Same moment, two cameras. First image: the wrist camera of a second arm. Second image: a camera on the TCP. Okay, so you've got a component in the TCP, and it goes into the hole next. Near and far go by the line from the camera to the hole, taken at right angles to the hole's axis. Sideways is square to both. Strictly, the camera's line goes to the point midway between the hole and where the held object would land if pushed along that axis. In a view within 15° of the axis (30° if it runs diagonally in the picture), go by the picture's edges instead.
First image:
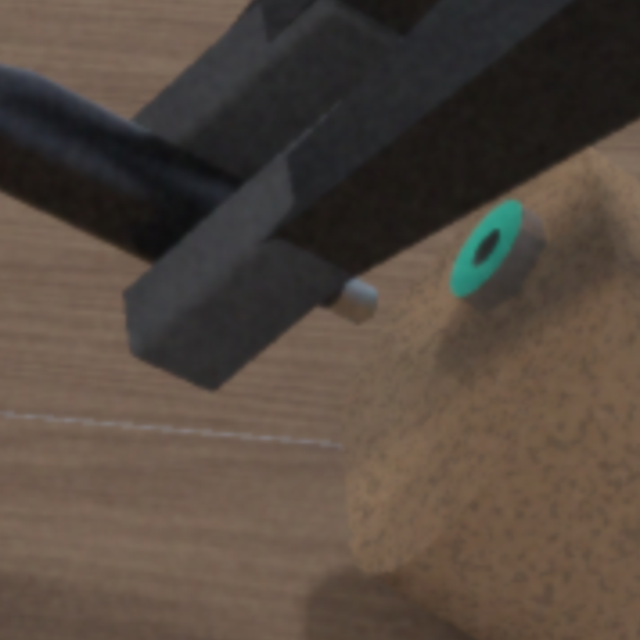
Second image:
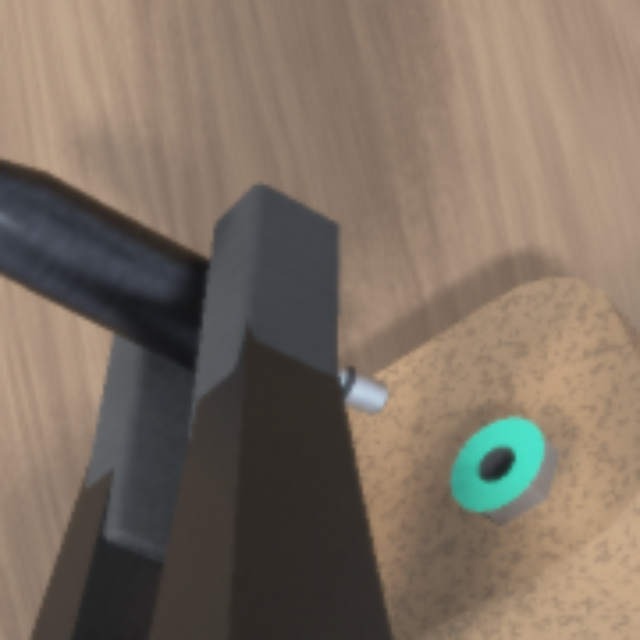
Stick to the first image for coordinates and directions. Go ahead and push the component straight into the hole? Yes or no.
No. Tilt the component's back end 5° up in the image and 15° farther from the camera, pivoting on its tip. Shift the component 10 mm up in the image and 3 mm farther from the camera. Then slide it straight in.
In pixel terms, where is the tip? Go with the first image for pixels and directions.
[368, 307]
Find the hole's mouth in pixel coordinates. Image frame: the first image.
[486, 248]
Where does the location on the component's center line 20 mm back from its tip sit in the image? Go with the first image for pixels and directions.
[185, 216]
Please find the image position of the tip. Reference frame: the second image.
[380, 400]
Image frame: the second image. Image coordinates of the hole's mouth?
[496, 464]
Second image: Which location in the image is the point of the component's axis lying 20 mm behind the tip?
[198, 314]
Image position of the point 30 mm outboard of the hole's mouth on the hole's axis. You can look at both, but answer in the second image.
[287, 272]
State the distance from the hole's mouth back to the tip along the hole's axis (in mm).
7
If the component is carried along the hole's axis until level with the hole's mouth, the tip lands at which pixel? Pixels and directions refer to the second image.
[423, 438]
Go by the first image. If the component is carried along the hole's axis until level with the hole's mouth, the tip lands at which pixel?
[433, 350]
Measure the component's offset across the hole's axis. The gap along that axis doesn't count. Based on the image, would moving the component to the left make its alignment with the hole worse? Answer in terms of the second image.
Yes
